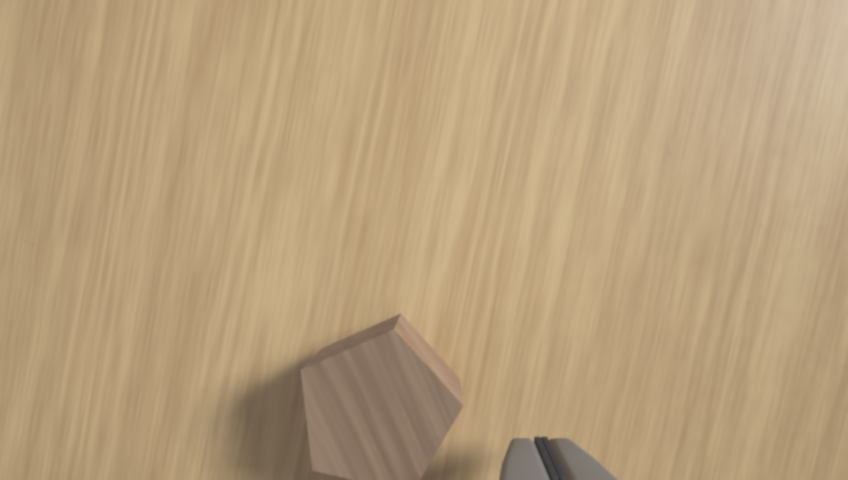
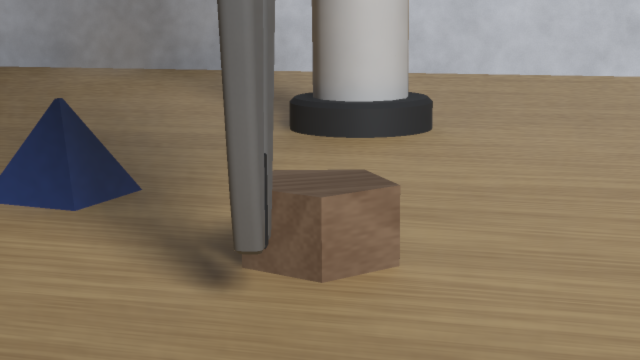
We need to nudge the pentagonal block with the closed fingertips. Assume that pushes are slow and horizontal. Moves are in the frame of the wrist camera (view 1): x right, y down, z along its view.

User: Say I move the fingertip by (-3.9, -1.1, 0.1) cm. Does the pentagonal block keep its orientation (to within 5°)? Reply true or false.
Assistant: true

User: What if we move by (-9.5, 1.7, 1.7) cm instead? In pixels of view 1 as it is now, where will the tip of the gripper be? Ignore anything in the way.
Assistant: (253, 477)

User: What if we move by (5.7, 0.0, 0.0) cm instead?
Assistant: (722, 448)
